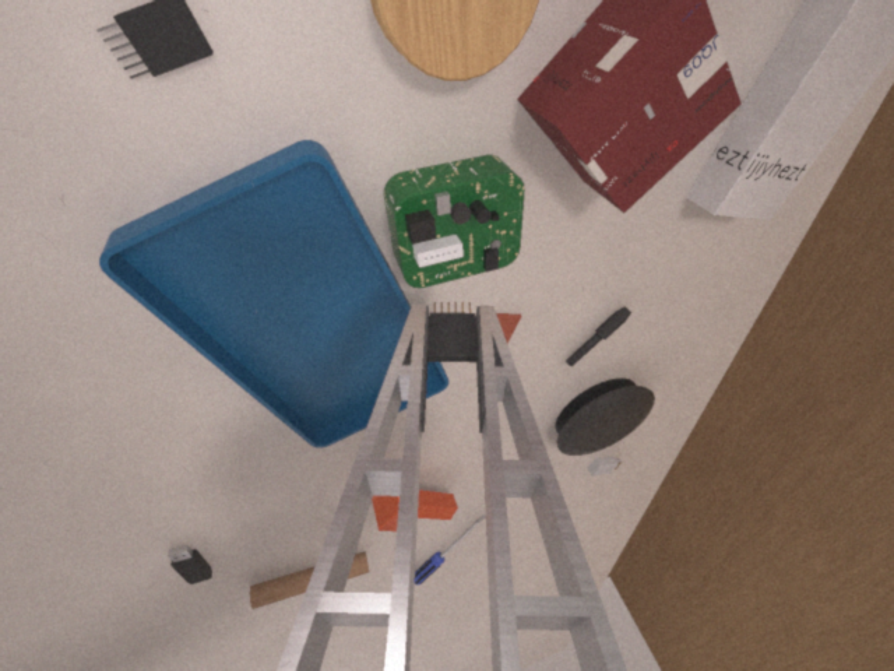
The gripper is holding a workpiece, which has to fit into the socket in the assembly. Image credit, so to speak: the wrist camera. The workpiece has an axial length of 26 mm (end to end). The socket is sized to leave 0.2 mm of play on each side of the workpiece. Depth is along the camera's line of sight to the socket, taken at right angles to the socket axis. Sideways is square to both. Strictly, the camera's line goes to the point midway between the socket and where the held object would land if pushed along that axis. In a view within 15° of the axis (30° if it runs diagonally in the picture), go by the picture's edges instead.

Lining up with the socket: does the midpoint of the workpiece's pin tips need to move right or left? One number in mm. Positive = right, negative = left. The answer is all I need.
+4.9
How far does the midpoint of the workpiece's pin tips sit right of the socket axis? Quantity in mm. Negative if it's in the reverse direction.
-4.9
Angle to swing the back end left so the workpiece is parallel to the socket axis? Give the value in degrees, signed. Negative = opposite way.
-20
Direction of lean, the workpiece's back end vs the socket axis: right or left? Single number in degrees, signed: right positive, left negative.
-20
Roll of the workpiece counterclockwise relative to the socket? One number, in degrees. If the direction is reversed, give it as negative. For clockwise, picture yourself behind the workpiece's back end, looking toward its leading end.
-3
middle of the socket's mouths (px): (440, 255)
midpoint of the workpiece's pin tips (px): (452, 302)
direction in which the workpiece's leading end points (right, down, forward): [0.01, -0.75, 0.67]
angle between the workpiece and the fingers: 0°
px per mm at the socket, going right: 2.4
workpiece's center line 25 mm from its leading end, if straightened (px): (477, 349)
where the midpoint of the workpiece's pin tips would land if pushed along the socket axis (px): (429, 258)
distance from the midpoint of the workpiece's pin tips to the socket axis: 5.1 mm
